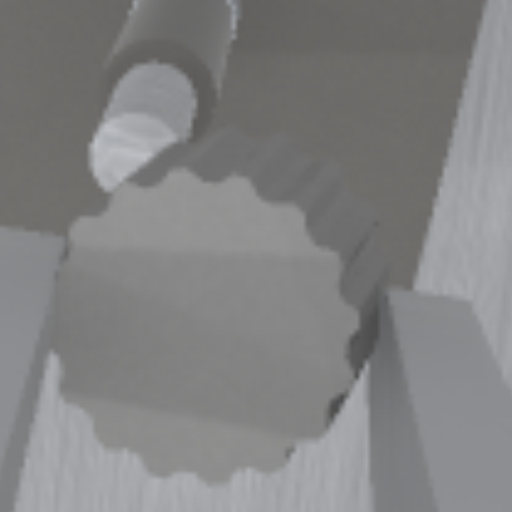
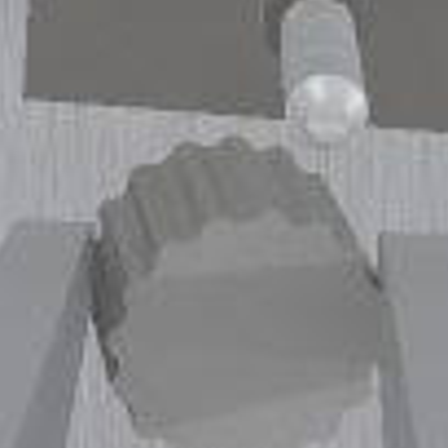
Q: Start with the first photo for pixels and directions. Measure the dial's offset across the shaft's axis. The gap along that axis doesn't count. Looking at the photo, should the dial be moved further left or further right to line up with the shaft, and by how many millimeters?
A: Further left, 10 mm
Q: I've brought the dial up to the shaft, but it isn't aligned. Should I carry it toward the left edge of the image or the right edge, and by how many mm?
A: The left edge, 10 mm
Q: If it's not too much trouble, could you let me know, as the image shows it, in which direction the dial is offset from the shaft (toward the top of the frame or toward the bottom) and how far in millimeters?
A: Toward the bottom of the frame, 1 mm
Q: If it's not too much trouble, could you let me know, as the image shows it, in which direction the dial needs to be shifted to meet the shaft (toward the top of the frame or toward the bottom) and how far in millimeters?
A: Toward the top of the frame, 1 mm
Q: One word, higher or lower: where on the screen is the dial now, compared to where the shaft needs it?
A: lower
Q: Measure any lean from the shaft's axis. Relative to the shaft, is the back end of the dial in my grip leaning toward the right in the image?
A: No
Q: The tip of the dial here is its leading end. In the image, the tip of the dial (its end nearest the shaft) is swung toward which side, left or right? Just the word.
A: right
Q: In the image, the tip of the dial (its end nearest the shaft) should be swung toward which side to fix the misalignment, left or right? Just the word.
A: left
